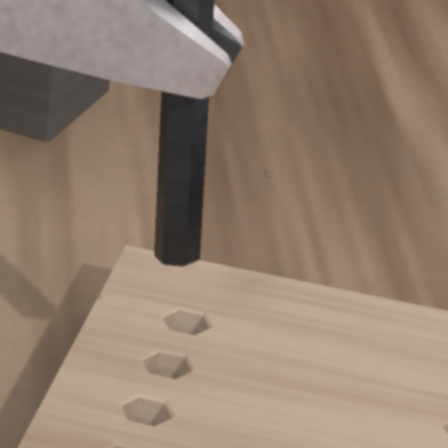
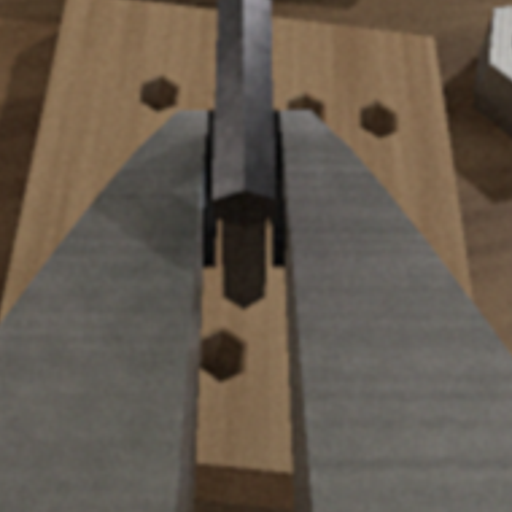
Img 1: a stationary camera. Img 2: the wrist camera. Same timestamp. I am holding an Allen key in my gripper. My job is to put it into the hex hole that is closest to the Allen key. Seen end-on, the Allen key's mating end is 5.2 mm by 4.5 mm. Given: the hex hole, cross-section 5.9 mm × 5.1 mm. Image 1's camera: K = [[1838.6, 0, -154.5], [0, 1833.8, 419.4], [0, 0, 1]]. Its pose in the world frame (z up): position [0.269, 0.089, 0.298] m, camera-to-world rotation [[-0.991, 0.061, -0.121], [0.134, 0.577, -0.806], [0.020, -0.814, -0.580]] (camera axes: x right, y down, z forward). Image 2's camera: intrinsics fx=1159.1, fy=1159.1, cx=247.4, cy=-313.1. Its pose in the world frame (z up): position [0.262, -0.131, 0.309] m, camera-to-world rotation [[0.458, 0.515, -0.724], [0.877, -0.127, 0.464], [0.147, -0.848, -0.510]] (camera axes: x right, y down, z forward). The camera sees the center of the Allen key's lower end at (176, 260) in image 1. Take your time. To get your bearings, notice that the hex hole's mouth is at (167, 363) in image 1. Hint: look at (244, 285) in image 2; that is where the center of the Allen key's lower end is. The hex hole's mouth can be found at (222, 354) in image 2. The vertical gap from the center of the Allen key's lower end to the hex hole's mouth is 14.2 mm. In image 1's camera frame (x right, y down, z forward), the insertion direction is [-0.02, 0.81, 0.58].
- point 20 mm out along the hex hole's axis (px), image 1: (189, 213)
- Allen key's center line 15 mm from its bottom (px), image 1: (183, 131)
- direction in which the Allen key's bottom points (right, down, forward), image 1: [0.03, 0.90, 0.43]
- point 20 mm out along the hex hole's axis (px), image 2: (248, 247)
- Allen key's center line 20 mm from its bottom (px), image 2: (244, 183)
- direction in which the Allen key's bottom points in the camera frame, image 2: [0.00, 0.80, 0.60]
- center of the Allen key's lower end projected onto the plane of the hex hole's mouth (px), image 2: (225, 360)
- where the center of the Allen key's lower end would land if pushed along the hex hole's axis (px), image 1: (161, 364)

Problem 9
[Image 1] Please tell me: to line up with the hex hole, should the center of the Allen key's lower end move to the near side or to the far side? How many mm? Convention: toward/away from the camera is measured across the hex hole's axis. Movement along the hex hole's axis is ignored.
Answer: 0 mm

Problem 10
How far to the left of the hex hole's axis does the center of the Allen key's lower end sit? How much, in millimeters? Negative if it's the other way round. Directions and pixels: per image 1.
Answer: 1

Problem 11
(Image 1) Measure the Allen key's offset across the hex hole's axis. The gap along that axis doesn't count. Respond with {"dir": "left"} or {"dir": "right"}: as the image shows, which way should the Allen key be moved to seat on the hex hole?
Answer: {"dir": "right"}

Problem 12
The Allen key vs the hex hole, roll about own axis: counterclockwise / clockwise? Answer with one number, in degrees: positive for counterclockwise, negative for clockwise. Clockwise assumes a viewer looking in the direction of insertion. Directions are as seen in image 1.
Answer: 2

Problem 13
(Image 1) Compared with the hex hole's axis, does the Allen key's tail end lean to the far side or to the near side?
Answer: far side
